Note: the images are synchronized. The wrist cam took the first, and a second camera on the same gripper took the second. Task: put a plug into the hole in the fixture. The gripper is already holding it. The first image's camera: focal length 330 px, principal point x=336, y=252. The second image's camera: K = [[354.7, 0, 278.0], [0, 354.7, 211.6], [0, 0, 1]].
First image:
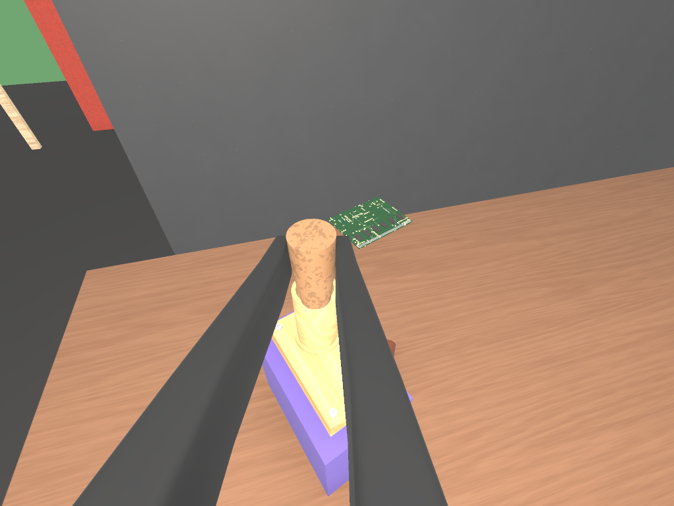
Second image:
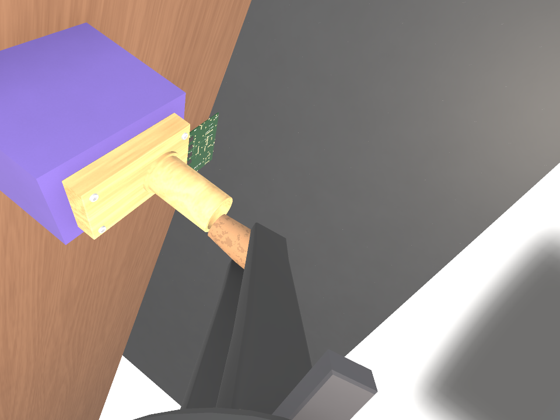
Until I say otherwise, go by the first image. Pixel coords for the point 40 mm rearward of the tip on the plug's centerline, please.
x=311, y=238
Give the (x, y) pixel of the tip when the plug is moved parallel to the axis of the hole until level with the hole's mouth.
x=316, y=302
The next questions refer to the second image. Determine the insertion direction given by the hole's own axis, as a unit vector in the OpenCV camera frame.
[-0.80, -0.59, 0.14]
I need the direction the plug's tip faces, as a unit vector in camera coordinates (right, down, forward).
[-0.80, -0.59, 0.14]
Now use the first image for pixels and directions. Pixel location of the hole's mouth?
x=314, y=288
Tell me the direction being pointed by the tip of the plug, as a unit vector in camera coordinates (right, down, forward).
[0.00, 0.71, 0.70]
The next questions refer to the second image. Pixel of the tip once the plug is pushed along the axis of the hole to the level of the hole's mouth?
x=210, y=220
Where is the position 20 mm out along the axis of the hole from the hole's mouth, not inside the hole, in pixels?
x=246, y=235
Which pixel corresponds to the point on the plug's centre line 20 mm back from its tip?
x=244, y=246
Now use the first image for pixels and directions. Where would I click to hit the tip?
x=315, y=296
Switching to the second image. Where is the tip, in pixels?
x=216, y=225
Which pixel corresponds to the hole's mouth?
x=219, y=215
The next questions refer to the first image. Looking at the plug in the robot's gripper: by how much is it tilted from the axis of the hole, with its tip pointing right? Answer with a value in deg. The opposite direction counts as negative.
0
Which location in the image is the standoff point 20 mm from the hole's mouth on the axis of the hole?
x=312, y=262
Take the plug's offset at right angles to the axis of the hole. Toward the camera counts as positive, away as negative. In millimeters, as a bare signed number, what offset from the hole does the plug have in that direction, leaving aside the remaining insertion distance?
9.6
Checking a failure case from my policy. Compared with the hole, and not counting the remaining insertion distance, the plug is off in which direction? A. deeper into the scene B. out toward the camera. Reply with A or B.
B
